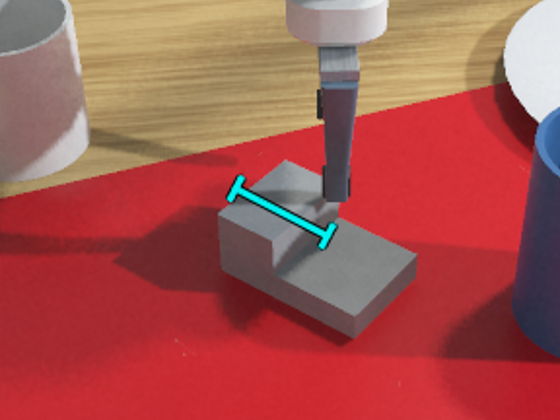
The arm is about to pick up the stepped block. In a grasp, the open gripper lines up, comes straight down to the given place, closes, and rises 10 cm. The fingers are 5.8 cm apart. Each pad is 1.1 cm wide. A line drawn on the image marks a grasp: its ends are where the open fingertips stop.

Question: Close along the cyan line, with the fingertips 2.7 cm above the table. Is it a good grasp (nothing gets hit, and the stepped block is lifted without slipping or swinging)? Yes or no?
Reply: Yes
